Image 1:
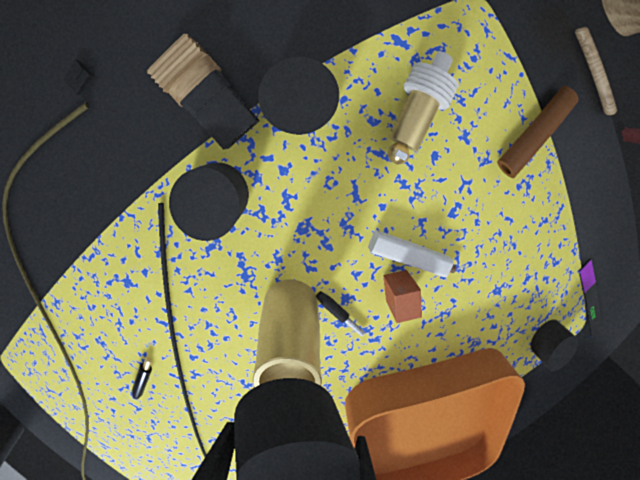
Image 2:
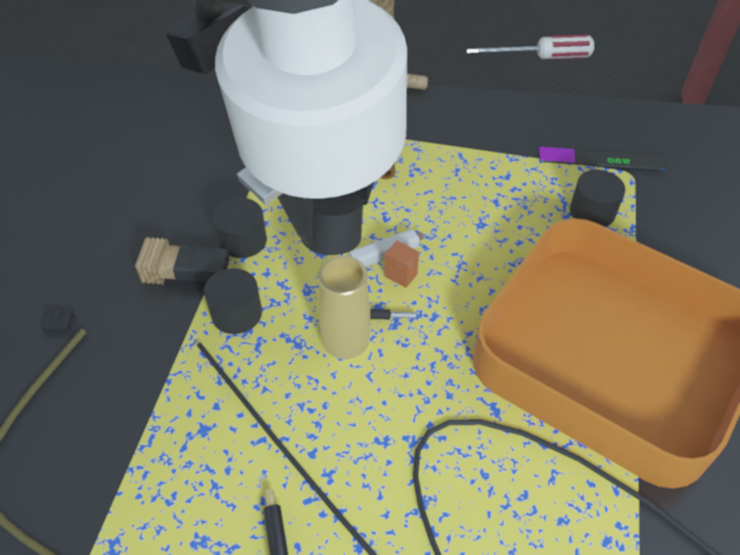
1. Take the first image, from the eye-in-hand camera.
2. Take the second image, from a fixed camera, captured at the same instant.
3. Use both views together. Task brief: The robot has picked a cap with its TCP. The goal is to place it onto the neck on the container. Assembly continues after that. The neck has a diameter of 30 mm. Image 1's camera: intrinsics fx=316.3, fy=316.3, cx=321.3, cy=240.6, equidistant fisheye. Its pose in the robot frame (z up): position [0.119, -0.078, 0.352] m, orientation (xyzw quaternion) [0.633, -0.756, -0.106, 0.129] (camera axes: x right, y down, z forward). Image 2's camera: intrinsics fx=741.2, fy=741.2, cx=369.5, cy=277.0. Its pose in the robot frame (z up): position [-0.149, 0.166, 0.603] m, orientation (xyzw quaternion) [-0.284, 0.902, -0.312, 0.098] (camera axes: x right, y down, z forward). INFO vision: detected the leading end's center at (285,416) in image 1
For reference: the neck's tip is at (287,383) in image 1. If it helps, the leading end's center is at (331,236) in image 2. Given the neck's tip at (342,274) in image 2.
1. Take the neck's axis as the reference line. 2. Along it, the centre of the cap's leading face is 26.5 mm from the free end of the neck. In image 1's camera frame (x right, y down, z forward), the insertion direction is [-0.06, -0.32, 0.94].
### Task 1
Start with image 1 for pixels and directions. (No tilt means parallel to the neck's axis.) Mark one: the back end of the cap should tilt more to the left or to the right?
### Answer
left
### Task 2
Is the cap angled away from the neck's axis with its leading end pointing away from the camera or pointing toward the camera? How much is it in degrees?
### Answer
away, 6°
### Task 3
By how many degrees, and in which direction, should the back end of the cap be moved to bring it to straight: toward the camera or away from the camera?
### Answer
6°, away from the camera
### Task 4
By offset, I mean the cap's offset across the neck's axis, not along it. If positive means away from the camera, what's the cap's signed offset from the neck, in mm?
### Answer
-9.6 mm
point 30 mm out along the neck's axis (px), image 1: (285,439)
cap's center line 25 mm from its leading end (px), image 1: (297,471)
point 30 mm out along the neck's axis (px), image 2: (341,241)
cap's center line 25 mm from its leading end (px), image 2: (331,201)
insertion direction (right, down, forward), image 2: [0.00, 0.62, 0.79]
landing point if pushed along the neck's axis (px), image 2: (332,264)
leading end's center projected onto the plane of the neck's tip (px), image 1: (287,367)
